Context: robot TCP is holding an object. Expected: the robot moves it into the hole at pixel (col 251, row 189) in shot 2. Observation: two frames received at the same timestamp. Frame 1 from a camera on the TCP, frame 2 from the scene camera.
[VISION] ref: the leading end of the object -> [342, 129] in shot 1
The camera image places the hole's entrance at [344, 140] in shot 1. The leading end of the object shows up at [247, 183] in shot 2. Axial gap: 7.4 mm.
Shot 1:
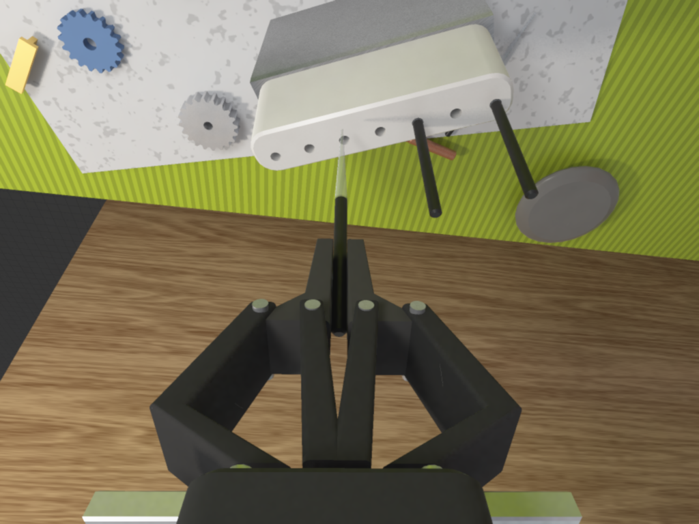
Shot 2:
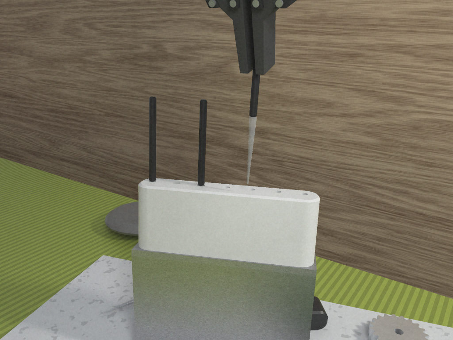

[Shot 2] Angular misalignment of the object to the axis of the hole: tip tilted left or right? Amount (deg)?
1.4° left

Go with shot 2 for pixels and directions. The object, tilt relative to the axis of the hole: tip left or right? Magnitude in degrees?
1.4° left

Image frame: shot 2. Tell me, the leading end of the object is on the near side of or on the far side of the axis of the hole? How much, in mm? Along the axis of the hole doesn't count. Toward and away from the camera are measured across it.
11.8 mm to the near side

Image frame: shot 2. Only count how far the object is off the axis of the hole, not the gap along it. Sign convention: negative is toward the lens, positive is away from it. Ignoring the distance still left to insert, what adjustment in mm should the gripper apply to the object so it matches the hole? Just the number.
11.8

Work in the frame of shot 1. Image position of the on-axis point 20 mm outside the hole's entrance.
[345, 164]

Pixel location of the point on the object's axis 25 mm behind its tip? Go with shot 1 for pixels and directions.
[341, 162]

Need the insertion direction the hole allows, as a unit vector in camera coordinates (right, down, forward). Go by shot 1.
[-0.03, -0.79, 0.61]

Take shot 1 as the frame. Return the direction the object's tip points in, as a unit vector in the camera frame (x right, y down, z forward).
[0.00, -0.79, 0.61]

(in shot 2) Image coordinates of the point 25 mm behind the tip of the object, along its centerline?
[250, 150]

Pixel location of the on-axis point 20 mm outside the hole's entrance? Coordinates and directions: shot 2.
[252, 164]

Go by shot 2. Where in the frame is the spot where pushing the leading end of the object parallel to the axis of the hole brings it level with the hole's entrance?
[247, 193]

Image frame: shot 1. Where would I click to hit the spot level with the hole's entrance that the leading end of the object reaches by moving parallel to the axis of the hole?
[341, 120]

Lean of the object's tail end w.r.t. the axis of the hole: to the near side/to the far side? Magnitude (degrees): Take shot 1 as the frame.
0.3° to the far side

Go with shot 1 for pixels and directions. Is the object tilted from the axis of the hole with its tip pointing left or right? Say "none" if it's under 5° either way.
none
